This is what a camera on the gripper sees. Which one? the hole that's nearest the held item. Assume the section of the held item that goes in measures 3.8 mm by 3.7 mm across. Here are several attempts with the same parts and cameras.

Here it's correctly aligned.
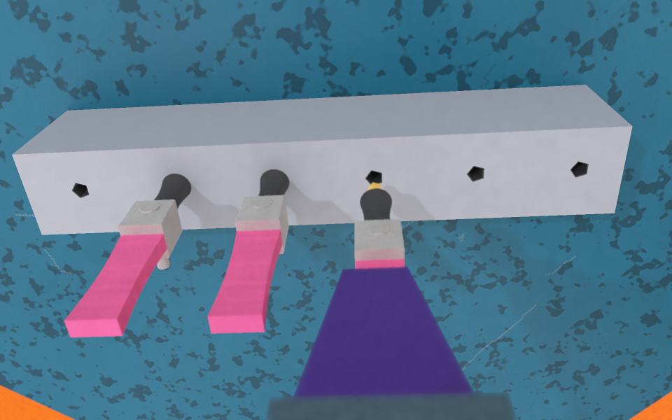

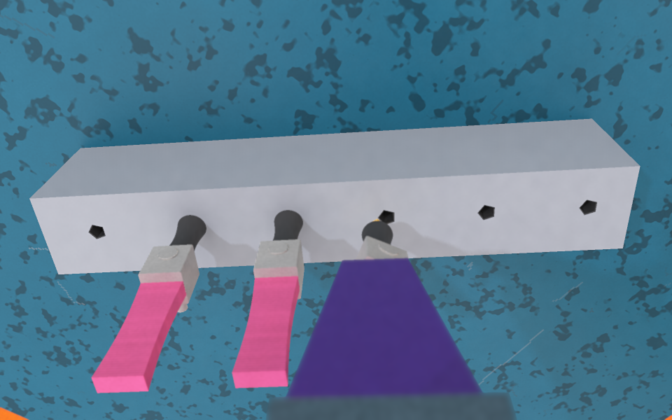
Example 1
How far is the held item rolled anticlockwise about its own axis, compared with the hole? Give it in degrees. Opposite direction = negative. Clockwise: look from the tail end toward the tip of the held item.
-25
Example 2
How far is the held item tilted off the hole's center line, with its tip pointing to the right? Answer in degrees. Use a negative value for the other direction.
0

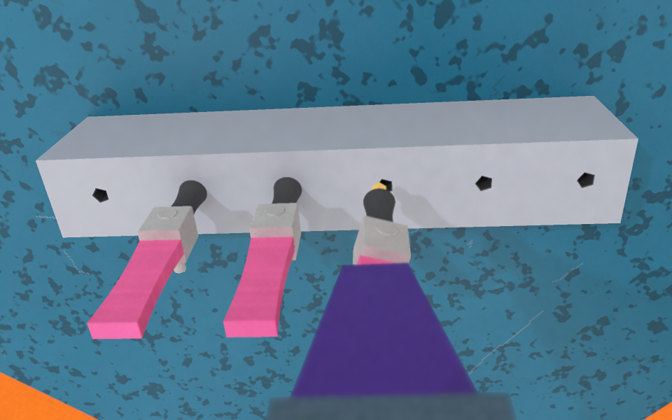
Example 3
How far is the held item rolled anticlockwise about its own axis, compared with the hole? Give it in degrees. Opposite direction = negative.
-17
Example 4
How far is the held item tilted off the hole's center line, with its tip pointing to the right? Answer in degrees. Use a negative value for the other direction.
0
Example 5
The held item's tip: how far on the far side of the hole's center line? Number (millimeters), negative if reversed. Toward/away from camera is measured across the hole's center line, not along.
-4.2

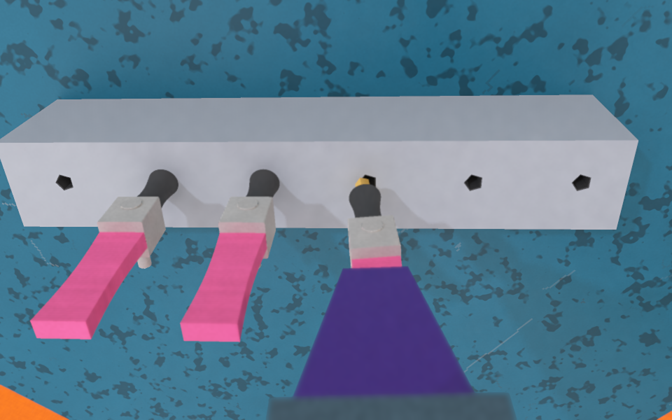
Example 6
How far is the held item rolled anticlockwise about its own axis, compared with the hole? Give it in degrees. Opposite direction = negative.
2
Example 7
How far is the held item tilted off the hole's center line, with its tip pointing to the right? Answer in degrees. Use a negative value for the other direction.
-6
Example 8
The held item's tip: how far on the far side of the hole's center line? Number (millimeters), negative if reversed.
0.1

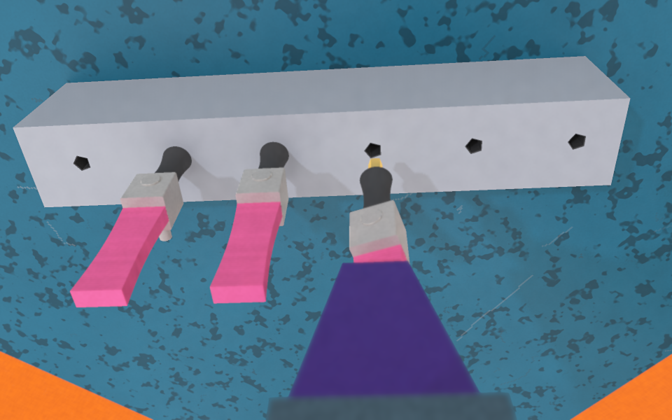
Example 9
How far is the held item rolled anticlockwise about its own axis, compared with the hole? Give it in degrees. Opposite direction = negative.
17
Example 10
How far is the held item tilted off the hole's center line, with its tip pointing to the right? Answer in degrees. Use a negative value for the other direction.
0
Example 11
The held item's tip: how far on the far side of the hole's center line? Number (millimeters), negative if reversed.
-2.0

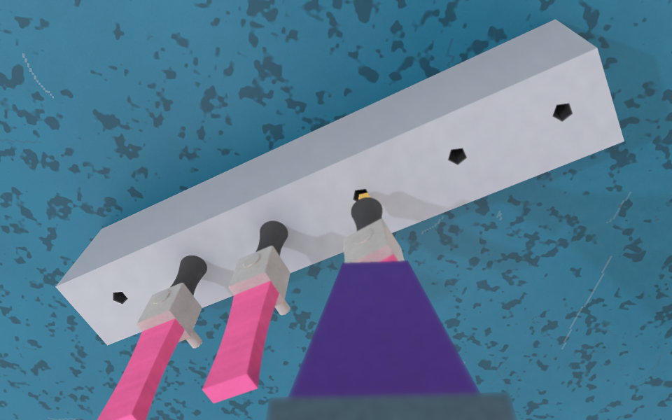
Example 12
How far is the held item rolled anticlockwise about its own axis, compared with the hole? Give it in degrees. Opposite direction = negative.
4
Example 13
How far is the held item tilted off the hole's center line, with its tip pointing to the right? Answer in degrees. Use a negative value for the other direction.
-5
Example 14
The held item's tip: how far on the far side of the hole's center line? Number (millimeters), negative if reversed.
-0.6

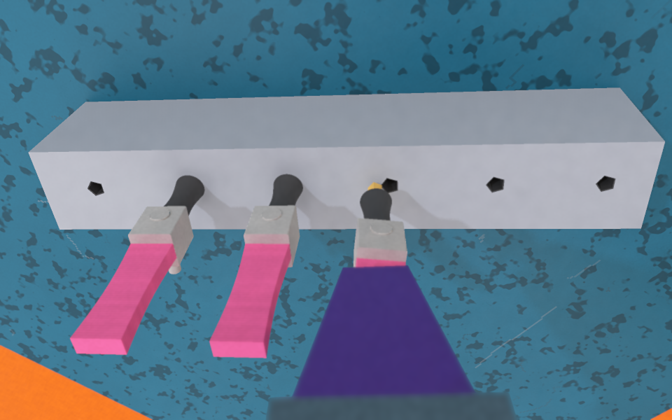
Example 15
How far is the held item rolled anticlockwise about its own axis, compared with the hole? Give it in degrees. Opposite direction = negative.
-8
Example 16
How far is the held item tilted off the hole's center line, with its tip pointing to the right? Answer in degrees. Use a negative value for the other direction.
-3
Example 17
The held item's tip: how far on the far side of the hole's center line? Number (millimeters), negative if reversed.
0.0

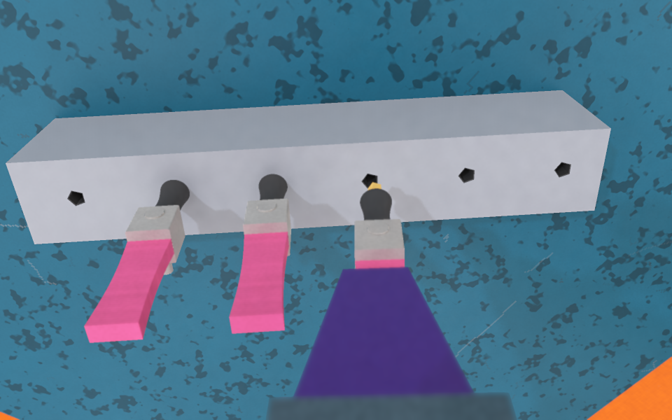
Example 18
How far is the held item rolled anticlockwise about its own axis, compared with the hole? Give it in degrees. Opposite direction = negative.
1
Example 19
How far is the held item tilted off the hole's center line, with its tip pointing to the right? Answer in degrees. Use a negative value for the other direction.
4
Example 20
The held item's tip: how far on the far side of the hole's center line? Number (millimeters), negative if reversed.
-3.0
